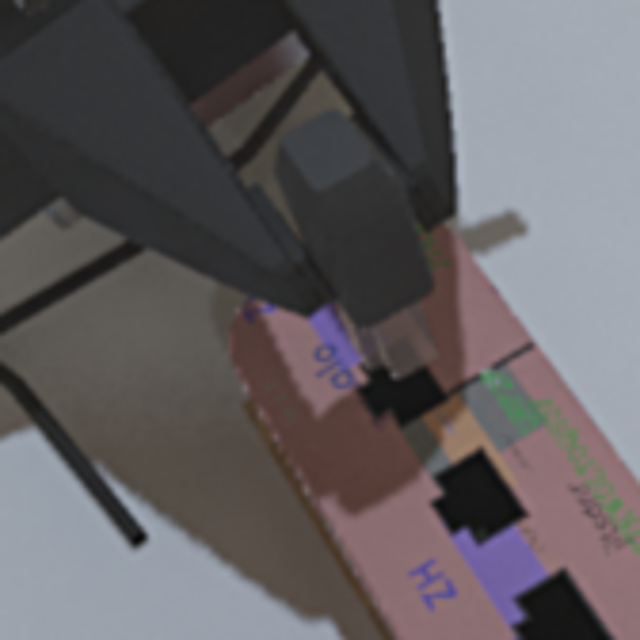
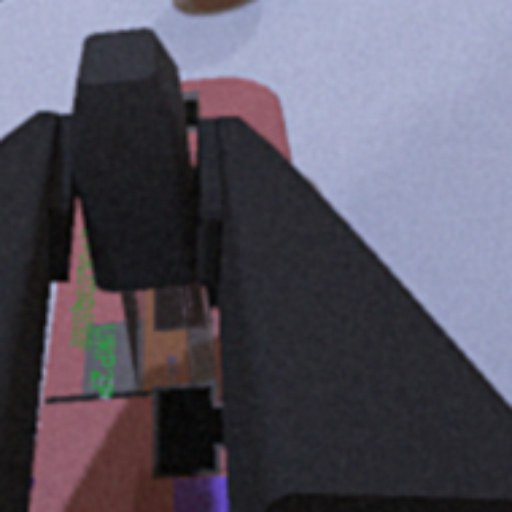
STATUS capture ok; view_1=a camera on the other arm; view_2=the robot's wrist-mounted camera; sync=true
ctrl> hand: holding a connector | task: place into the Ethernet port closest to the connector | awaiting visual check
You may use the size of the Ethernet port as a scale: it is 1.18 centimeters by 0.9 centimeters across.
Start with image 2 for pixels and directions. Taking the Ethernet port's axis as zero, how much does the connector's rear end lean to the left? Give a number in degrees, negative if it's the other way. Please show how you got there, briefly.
Tip at (165, 346)
30 mm back along its center line: (130, 132)
If it were straight, that would be at (136, 131)
The difference has a component of 5.7 px to the left
At about 9.07 px/mm, that's 5.7 / 9.07 = 0.6 mm
Its rear end leans asin(0.6 / 30) = 1° that way, so its tip points to the right
So: 1
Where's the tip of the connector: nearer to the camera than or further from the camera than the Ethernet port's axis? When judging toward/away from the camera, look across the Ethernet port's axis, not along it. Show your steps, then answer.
Image 2: tip at (165, 346), Ethernet port at (185, 428)
Image 1: tip at (397, 339), Ethernet port at (403, 382)
Let g be the gap along the axis, d the offset away from image 2's camera, and s the offset to the right in image 2
s ≈ -1.1 mm
In image 2 it looks 8.7 mm out along the axis: 0.67 g + 0.74 d = 8.7
In image 1 it looks 5.5 mm out along the axis: 0.57 g - 0.8 d - 0.21 s = 5.5
Solving: g = 11.3 mm, d = 1.5 mm
So: further
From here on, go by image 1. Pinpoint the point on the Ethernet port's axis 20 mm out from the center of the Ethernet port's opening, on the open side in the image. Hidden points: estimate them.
(369, 301)
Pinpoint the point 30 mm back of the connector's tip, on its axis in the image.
(346, 201)
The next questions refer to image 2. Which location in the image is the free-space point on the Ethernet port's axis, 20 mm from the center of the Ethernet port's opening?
(168, 295)
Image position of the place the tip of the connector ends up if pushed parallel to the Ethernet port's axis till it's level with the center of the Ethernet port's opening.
(175, 419)
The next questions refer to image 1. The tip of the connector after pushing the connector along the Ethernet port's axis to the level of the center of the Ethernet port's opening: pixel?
(416, 384)
